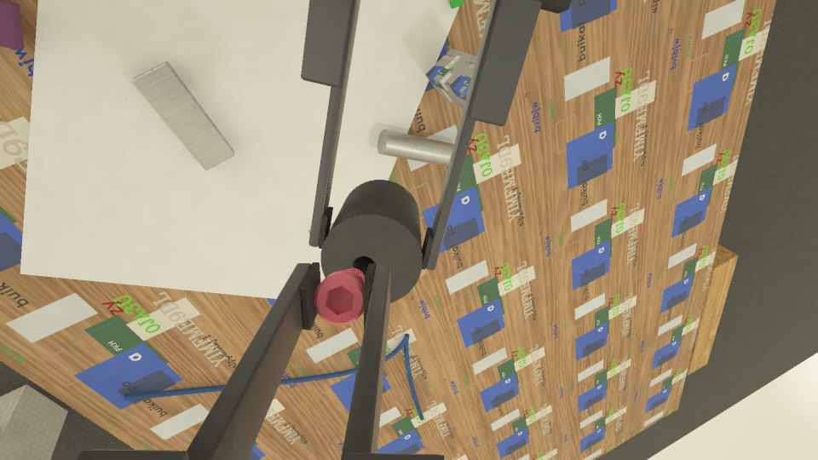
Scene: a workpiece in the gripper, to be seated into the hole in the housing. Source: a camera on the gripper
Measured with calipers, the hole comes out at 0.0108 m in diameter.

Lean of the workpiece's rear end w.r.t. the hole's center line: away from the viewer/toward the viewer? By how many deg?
Toward, 19°
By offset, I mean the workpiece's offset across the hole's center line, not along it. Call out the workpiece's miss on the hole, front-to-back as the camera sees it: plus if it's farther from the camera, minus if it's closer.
-8.7 mm
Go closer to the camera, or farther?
Farther.
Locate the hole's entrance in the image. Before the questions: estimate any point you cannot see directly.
(363, 267)
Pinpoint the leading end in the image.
(352, 280)
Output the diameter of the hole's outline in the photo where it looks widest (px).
23 px
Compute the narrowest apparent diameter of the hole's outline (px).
21 px
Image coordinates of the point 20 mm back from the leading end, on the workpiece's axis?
(346, 289)
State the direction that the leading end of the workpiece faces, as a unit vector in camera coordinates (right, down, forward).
[-0.04, -0.04, 1.00]
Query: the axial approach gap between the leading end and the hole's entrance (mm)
29.4 mm
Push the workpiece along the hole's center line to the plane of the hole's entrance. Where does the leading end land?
(361, 249)
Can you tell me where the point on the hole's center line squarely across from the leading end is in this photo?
(355, 300)
